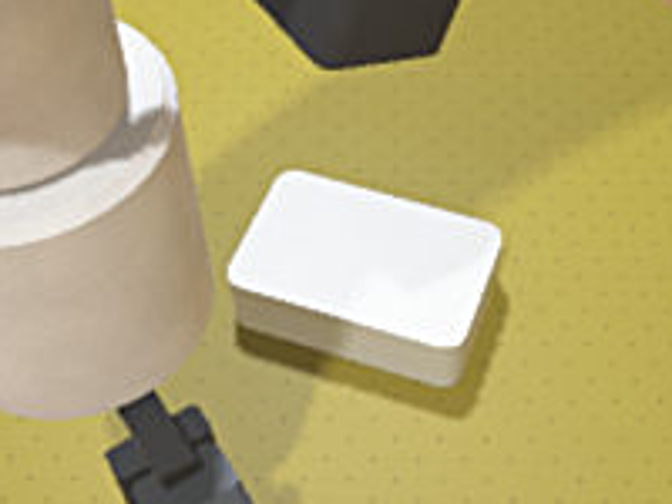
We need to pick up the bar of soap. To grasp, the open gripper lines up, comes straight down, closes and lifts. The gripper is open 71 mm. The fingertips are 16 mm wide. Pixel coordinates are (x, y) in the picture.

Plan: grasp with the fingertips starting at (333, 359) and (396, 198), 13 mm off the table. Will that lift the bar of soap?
Yes.
